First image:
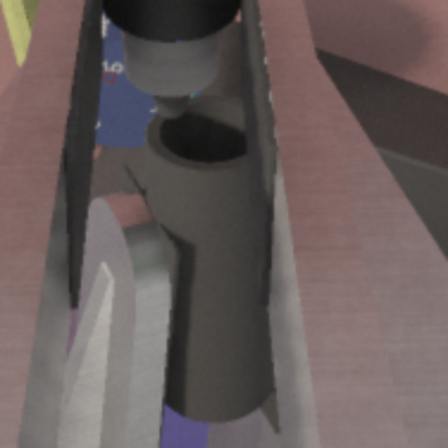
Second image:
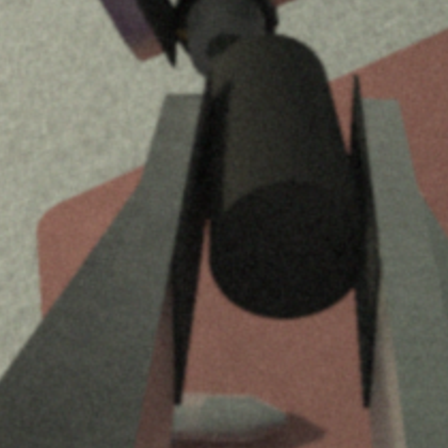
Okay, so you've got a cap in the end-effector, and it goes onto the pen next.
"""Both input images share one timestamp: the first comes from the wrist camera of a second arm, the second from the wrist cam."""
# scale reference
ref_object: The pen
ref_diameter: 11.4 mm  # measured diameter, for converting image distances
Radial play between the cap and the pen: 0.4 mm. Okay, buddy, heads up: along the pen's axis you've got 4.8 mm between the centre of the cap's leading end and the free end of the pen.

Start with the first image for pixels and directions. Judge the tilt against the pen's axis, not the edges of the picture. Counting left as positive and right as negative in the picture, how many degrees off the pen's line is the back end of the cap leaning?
-2°
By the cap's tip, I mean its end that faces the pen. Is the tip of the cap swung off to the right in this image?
No.
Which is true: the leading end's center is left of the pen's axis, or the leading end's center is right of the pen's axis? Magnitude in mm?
5 mm right
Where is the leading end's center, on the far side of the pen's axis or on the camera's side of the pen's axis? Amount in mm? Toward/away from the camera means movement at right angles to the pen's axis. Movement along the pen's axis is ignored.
2 mm to the far side
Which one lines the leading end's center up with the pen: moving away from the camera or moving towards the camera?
towards
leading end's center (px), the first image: (211, 130)
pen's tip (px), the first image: (171, 108)
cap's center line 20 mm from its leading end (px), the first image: (213, 272)
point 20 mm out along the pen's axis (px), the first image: (170, 249)
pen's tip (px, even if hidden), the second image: (227, 69)
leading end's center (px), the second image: (268, 88)
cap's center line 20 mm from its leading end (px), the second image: (278, 168)
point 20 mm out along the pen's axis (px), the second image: (229, 153)
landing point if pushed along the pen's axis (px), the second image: (266, 70)
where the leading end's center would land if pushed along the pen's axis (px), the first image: (212, 96)
